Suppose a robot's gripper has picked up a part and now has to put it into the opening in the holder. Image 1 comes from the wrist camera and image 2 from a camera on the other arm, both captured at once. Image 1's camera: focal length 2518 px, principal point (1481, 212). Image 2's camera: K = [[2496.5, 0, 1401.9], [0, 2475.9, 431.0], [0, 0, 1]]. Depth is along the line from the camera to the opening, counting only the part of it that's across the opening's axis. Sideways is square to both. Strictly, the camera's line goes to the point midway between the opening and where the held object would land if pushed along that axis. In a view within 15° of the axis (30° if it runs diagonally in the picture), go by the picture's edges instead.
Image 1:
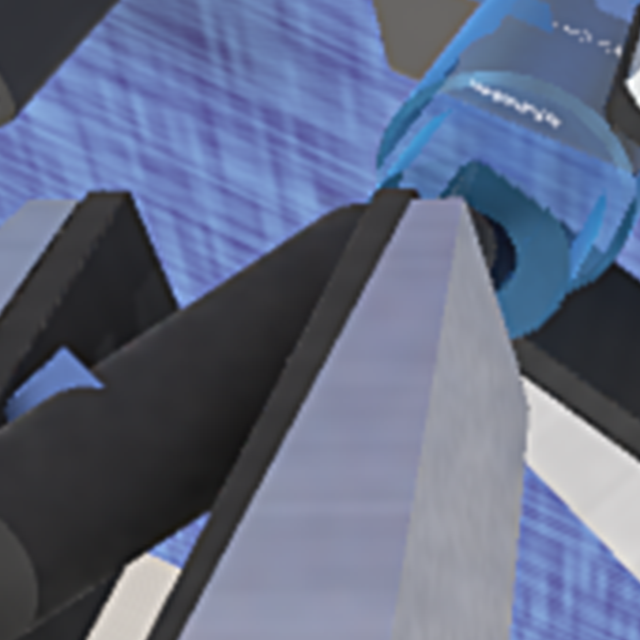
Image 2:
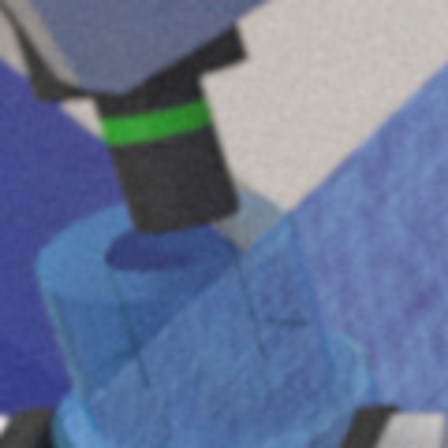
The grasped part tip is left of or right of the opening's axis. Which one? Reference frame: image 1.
Left

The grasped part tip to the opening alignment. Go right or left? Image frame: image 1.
Right

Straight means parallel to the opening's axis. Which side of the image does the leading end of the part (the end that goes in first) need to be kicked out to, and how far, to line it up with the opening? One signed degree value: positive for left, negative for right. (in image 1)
14.1°

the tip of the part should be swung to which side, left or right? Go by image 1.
left

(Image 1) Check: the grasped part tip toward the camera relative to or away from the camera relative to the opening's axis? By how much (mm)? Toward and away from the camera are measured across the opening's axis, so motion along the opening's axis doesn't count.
Toward, 1.0 mm

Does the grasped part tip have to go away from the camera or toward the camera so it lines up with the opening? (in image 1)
Away
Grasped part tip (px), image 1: (456, 238)
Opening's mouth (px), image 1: (464, 254)
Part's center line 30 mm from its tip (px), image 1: (43, 511)
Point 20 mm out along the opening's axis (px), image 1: (332, 458)
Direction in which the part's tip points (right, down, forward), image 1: [0.17, -0.35, 0.92]
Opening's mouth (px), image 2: (167, 243)
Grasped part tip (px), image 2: (189, 221)
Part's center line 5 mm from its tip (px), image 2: (154, 111)
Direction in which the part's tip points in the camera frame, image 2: [0.14, 0.93, 0.34]
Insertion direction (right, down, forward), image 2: [0.00, 0.84, 0.54]
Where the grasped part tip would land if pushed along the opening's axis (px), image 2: (193, 233)
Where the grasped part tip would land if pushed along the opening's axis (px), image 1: (460, 233)
